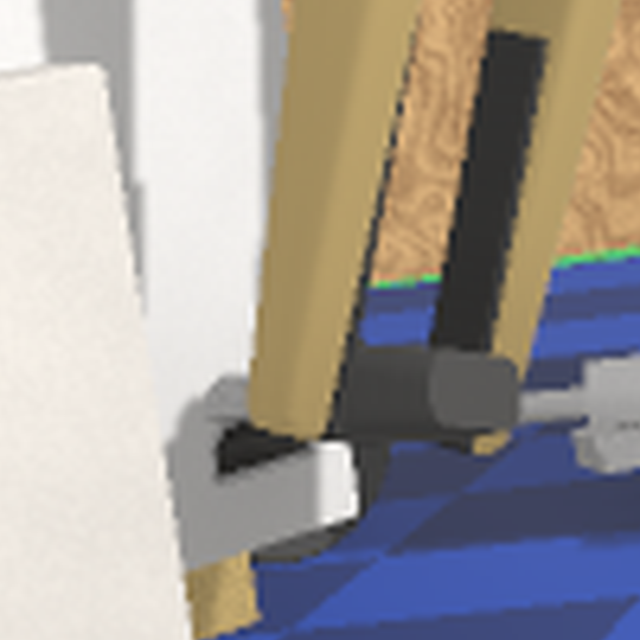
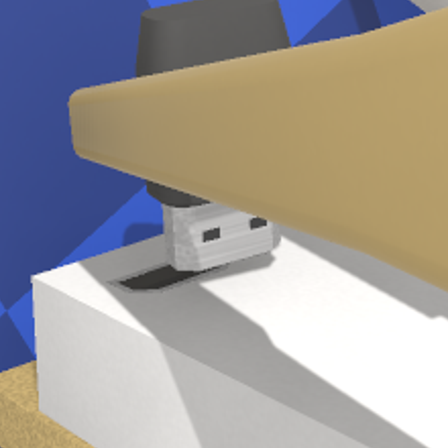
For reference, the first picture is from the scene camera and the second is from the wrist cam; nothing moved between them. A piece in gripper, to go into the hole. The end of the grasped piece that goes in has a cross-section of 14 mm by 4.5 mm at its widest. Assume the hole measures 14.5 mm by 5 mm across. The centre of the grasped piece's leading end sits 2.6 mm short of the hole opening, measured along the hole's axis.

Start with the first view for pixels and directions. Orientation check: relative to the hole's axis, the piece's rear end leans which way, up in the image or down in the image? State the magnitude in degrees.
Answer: 0 degrees
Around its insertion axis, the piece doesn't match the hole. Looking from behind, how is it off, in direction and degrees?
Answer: Clockwise by 15°
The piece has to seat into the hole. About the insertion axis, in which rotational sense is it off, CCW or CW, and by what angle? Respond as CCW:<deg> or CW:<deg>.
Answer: CW:15
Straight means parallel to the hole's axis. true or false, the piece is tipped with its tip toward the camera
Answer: true
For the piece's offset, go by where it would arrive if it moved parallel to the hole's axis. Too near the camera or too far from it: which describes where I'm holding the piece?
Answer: Too near the camera.
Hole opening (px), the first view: [261, 440]
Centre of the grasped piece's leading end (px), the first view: [247, 400]
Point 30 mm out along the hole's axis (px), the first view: [476, 435]
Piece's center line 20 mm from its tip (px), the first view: [397, 394]
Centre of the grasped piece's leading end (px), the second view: [227, 255]
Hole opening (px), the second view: [176, 272]
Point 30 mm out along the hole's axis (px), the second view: [169, 25]
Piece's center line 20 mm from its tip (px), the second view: [217, 92]
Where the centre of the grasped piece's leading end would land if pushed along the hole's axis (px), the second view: [227, 275]
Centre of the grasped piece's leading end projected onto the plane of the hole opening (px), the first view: [229, 401]
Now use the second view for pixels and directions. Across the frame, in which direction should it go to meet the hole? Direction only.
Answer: left
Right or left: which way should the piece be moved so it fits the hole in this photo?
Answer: left
